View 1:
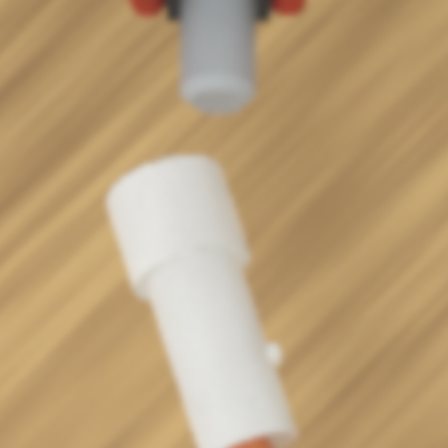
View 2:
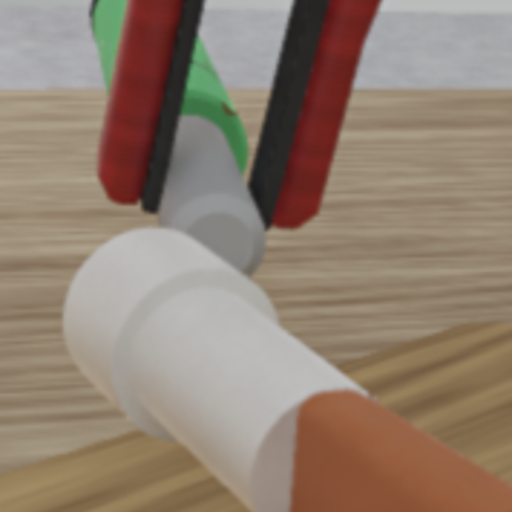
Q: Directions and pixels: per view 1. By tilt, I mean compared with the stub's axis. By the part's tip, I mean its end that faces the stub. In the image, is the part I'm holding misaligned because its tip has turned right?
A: No
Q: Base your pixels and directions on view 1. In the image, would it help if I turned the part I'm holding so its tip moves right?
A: Yes
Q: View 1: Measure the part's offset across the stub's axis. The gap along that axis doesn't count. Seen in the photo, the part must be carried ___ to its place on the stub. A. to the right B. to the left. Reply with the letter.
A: A
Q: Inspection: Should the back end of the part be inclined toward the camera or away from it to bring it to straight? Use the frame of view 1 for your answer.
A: The back end should be inclined 3° away from the camera.
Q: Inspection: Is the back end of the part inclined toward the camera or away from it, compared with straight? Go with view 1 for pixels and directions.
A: The back end is inclined 3° toward the camera.
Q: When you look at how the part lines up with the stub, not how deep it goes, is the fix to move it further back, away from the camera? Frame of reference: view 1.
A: No
